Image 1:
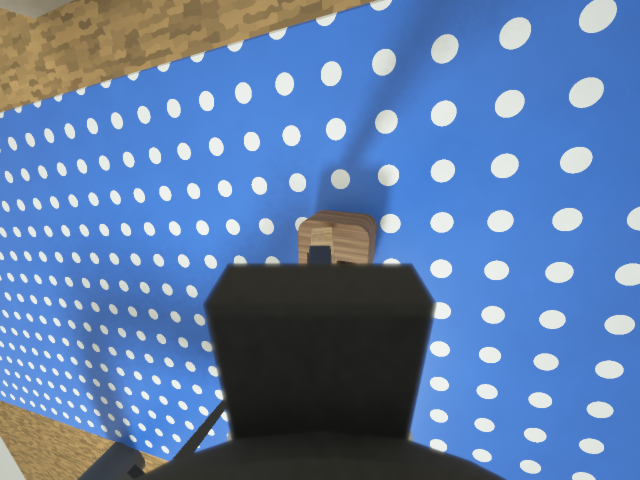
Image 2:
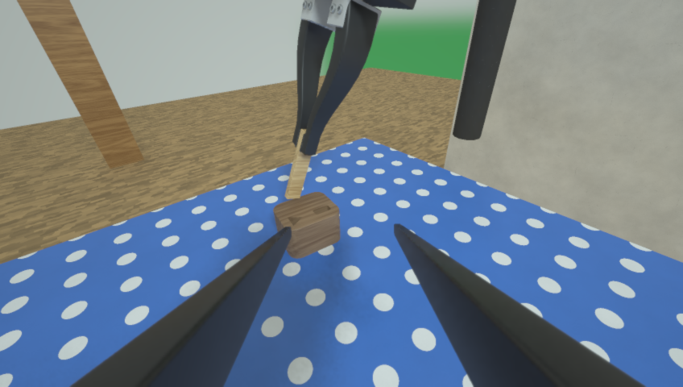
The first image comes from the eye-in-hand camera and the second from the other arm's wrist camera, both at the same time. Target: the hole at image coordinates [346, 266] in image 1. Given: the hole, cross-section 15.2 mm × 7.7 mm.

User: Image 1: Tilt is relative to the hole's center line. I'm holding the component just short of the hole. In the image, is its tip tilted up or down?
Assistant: Up
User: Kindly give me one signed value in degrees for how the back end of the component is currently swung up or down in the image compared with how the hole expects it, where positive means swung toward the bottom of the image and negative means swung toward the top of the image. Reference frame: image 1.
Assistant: +5.1°
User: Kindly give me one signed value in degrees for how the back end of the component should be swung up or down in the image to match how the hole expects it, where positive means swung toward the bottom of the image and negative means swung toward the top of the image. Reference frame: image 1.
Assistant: -5.1°
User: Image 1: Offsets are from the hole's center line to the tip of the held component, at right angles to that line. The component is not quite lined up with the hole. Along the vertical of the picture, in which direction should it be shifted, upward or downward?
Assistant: Downward
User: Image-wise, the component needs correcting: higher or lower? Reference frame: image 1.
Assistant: Lower
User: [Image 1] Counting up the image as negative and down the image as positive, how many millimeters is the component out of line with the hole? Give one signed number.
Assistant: -25.5 mm
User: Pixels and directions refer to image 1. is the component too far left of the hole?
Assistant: yes
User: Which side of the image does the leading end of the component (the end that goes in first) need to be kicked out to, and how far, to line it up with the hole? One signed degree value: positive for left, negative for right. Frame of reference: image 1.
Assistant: -19.2°
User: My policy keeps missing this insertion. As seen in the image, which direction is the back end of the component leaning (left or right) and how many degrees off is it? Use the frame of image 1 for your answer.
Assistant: Right, 19.2 degrees
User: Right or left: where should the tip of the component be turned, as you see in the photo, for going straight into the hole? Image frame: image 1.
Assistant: right
